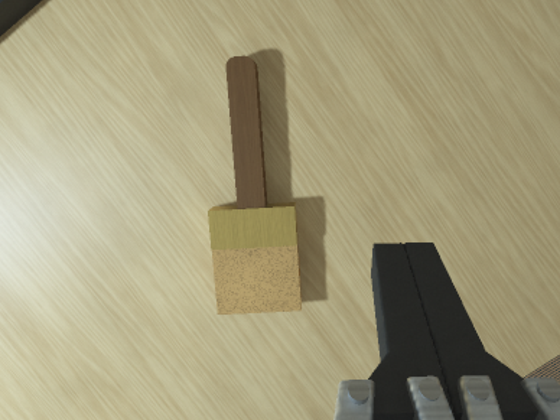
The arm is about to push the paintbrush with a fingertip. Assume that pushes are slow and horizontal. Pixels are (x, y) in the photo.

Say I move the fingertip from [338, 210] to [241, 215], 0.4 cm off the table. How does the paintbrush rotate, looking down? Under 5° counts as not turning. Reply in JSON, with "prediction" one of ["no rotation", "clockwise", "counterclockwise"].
{"prediction": "no rotation"}
